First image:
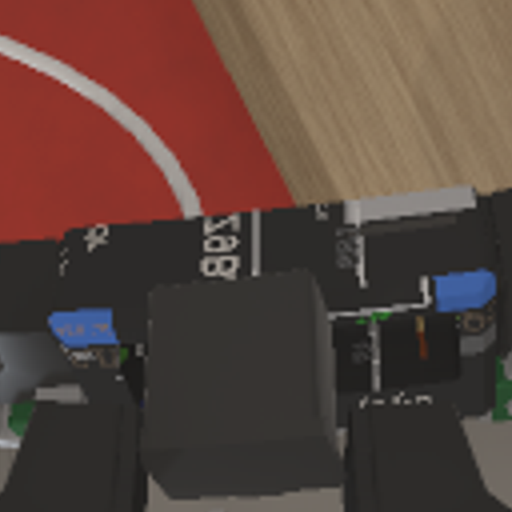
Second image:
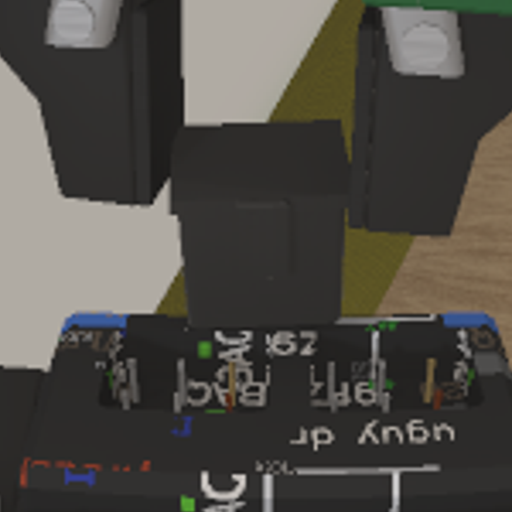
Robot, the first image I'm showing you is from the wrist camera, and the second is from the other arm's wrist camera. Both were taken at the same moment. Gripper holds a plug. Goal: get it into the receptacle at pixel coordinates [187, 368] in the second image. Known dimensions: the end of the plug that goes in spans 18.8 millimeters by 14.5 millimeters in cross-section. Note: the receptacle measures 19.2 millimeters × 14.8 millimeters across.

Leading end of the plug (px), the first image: [243, 309]
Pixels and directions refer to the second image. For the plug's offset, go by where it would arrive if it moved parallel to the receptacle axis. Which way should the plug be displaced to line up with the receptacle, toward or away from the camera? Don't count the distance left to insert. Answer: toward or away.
toward
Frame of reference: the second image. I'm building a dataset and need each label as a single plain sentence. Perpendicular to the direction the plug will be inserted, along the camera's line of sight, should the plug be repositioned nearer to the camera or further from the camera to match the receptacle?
It should be repositioned nearer to the camera.
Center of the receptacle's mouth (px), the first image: [197, 374]
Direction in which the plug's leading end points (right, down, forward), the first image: [-0.01, -0.67, 0.74]
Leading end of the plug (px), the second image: [262, 287]
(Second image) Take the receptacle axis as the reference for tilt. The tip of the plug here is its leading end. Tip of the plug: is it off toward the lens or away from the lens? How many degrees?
Away from the lens, 8°
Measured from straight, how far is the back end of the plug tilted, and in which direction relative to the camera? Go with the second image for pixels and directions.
8°, toward the camera
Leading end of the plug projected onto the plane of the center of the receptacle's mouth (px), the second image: [262, 298]
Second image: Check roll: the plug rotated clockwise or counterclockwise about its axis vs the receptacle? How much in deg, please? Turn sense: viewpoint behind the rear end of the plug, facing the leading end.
Counterclockwise, 3°
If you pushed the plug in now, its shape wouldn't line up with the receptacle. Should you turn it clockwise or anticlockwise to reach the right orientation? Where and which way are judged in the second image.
Turn it clockwise.
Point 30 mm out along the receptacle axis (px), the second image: [173, 138]
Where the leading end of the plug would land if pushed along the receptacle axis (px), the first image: [243, 298]
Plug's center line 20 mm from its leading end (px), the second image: [259, 162]
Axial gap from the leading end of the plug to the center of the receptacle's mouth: 0.0016 m
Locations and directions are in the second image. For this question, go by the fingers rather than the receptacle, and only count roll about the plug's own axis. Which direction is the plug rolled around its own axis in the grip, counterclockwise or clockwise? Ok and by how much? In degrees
Counterclockwise, 13°
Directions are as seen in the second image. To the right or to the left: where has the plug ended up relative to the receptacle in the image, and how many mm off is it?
To the right, 9.5 mm
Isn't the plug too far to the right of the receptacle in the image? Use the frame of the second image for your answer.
Yes
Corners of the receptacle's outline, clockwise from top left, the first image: [109, 345], [262, 333], [280, 400], [138, 410]
